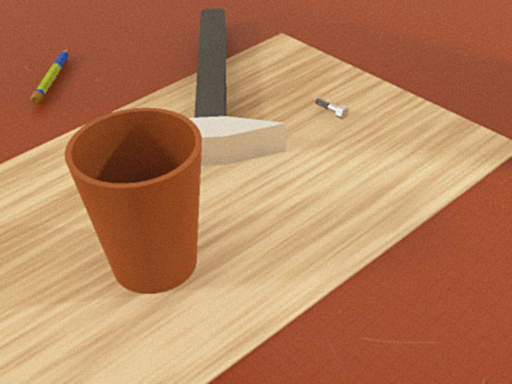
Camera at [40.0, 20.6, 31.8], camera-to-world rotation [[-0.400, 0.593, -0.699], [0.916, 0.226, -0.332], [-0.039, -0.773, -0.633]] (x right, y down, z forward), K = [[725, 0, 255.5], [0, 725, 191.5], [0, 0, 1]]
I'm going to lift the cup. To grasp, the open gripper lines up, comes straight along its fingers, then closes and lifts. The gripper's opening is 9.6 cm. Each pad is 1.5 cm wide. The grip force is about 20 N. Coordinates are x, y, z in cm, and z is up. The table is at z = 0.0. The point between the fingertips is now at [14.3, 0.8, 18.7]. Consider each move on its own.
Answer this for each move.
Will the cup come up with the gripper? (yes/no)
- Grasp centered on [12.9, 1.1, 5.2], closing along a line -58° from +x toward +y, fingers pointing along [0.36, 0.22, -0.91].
yes
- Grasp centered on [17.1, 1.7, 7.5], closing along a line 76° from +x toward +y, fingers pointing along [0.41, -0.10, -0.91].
no
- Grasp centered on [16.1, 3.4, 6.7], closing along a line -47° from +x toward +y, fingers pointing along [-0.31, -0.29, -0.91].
no
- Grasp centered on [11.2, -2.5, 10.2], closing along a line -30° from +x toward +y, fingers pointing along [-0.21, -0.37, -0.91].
no
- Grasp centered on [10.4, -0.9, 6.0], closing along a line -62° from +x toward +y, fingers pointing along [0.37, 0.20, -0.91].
no
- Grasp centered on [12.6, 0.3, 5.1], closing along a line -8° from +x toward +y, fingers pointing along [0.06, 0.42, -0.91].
yes
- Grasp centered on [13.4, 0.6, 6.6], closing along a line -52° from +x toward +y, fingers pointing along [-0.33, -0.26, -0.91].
yes
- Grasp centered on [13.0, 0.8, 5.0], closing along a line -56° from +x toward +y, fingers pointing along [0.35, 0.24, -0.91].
yes
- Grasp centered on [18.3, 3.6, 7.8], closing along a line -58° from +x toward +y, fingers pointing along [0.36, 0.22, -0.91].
no
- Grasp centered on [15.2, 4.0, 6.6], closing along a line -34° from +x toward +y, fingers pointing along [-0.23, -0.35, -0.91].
no
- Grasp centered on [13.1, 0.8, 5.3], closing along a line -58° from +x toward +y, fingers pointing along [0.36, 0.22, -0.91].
yes
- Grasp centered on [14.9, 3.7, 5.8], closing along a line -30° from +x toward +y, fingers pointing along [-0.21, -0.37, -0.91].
no
